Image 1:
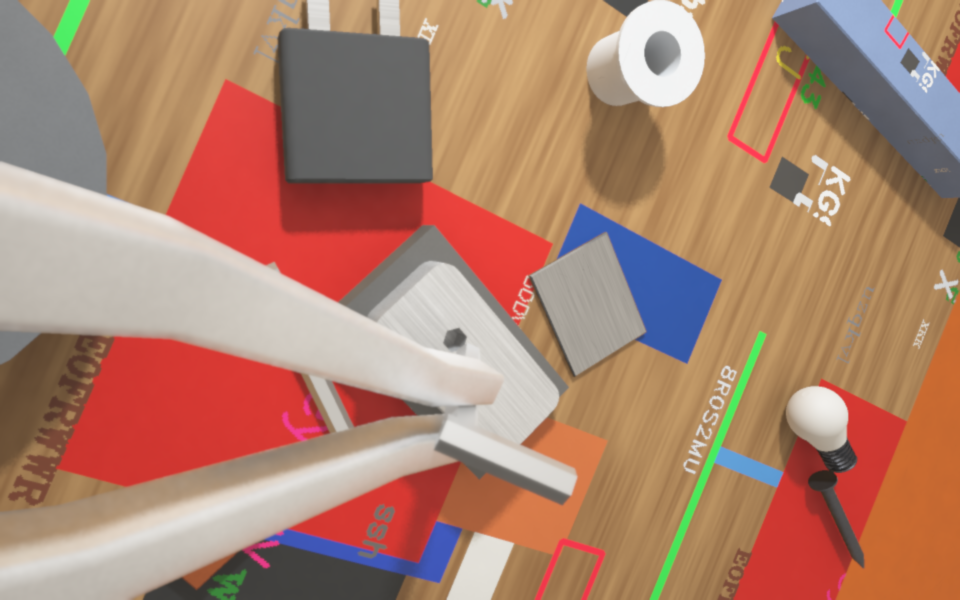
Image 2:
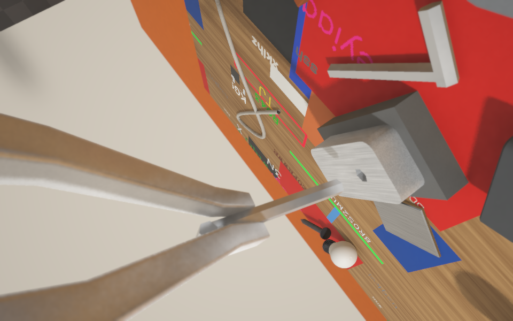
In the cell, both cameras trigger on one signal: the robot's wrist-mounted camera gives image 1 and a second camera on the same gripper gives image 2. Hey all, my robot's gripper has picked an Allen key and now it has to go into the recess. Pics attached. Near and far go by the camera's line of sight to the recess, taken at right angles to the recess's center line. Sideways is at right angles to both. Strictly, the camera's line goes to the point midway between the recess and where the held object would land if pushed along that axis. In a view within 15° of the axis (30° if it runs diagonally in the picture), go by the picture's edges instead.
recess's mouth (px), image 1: (455, 340)
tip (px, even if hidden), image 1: (468, 355)
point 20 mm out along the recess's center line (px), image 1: (477, 351)
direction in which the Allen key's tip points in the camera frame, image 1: [0.01, -0.17, 0.99]
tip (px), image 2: (338, 186)
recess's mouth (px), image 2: (361, 175)
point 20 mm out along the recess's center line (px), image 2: (329, 198)
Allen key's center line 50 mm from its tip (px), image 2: (248, 218)
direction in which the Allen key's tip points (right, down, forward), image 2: [0.86, -0.24, 0.44]
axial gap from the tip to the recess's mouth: 12 mm
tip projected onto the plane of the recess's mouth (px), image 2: (357, 172)
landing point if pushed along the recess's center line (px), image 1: (455, 347)

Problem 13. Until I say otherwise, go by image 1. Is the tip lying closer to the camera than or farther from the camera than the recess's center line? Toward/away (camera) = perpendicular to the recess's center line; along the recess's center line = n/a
farther

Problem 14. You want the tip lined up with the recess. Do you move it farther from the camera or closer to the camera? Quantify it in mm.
closer, 1 mm

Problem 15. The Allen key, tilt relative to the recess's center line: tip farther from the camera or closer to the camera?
farther

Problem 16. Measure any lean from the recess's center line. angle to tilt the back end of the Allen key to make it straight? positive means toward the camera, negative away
-18°
